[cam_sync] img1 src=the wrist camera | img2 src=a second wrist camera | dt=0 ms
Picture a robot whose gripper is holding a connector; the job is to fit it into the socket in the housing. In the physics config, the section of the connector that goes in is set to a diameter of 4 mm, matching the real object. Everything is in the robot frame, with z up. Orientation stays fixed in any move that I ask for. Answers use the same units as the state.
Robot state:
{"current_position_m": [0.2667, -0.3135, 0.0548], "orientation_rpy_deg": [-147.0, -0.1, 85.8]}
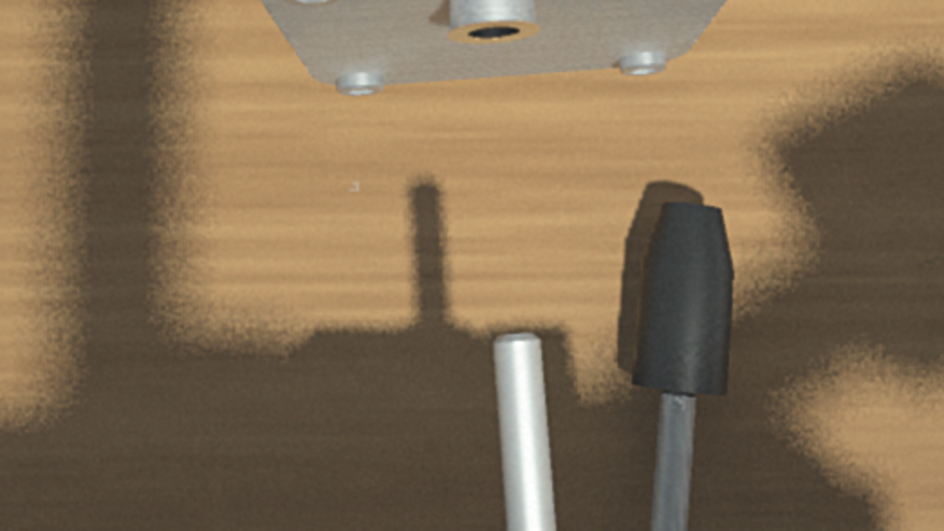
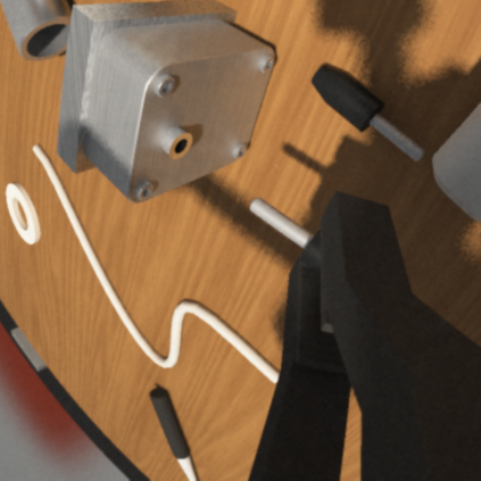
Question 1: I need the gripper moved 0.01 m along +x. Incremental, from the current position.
[0.0100, 0.0000, 0.0000]
